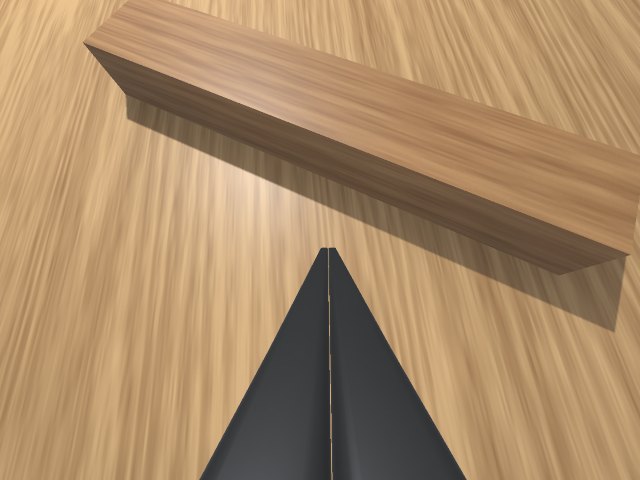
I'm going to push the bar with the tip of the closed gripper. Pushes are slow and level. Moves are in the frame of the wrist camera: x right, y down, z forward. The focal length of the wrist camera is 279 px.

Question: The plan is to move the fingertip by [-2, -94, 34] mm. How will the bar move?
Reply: It slides along with almost no turn.
